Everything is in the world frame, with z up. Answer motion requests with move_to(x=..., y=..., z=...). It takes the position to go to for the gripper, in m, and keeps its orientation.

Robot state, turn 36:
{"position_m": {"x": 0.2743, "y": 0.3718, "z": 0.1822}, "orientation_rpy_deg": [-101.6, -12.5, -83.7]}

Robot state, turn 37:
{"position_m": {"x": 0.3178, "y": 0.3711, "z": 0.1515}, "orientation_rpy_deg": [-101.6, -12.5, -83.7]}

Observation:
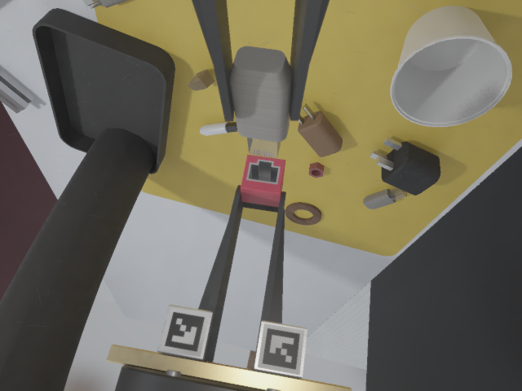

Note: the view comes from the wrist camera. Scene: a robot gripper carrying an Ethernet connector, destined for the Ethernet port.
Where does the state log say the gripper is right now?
{"x": 0.3178, "y": 0.3711, "z": 0.1515}
